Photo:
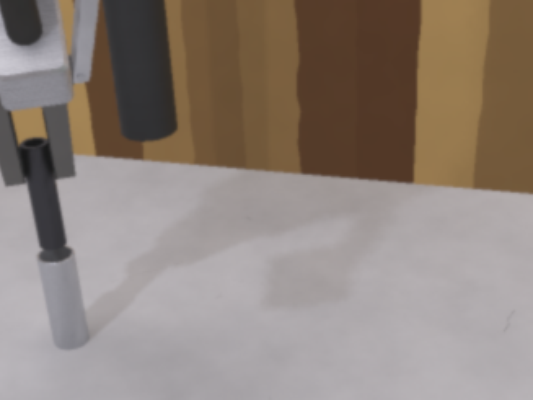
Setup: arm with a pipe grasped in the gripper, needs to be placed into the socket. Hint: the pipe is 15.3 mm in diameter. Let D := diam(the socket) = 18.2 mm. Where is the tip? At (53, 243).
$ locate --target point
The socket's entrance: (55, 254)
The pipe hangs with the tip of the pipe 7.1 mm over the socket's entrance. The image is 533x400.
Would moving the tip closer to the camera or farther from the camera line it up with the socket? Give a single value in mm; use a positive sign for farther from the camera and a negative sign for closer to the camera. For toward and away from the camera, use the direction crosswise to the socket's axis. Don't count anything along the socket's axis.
1
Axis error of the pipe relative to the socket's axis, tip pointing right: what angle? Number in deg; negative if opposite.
0.0
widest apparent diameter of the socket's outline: 33 px
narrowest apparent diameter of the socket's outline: 16 px
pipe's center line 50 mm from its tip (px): (36, 157)
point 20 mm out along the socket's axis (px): (49, 221)
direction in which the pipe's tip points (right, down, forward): [0.08, 0.80, 0.60]
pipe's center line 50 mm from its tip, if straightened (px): (36, 157)
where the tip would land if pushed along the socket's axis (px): (55, 254)
